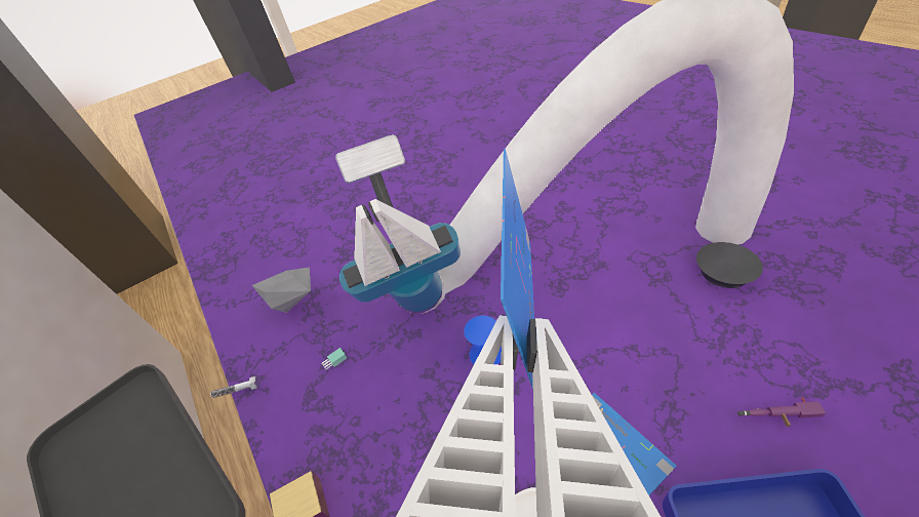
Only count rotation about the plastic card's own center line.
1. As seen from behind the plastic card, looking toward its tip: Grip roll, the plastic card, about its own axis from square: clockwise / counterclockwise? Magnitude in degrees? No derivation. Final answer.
counterclockwise, 18°
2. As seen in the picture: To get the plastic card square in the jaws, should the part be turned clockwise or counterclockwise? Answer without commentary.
clockwise
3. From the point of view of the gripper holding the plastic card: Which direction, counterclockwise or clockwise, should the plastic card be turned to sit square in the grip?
clockwise
